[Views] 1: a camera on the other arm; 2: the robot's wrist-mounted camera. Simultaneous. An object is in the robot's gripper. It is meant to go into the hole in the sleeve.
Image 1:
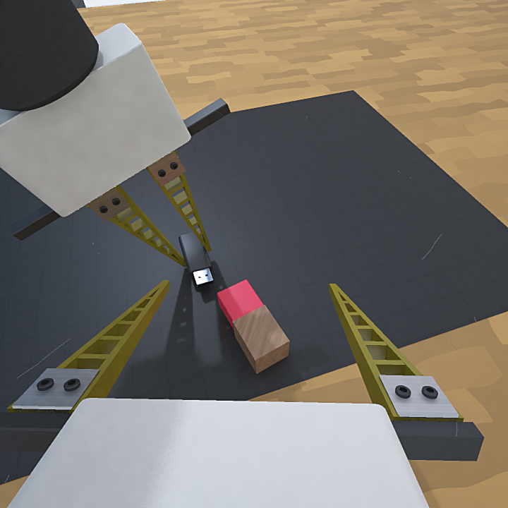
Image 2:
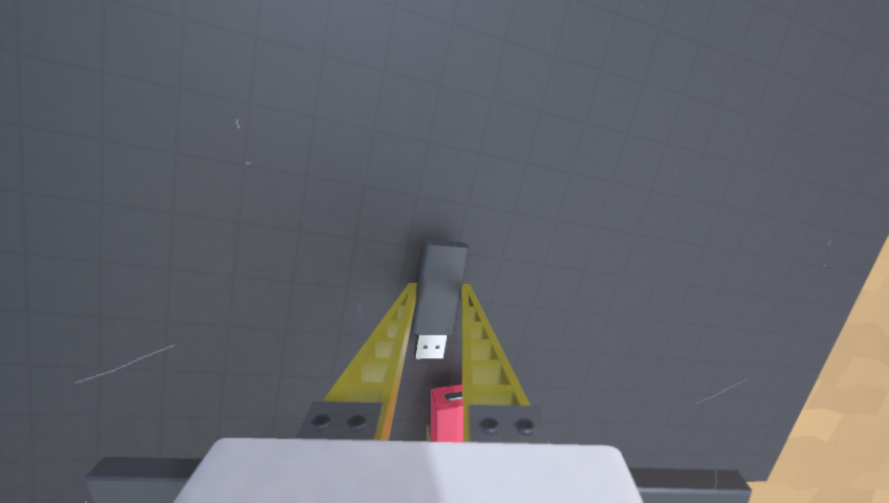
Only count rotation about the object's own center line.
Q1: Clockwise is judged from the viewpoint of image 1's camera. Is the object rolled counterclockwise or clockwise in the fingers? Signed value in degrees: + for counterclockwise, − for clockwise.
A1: -17
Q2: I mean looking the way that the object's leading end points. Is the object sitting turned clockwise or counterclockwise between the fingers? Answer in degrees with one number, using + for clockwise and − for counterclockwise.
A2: -17
